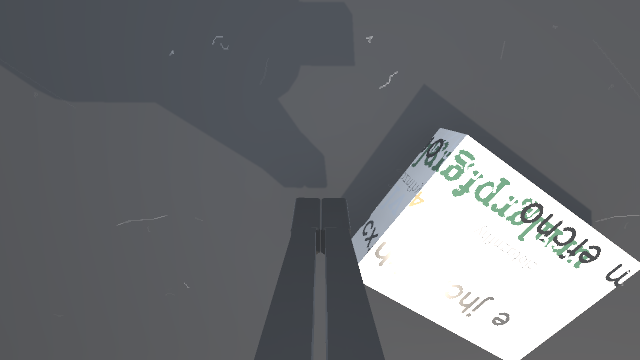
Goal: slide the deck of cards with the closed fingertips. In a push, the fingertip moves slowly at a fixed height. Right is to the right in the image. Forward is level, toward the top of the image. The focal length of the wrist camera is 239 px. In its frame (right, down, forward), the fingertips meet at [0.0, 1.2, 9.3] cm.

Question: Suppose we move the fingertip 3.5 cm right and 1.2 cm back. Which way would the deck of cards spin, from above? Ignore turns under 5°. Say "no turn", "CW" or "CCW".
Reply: no turn

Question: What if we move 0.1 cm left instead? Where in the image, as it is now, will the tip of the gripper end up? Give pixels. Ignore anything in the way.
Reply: [317, 210]

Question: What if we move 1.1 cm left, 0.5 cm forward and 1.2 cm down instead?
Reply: [294, 188]

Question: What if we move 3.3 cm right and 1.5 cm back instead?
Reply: [401, 244]

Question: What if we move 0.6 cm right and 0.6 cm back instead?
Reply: [336, 223]

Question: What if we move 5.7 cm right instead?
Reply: [468, 210]
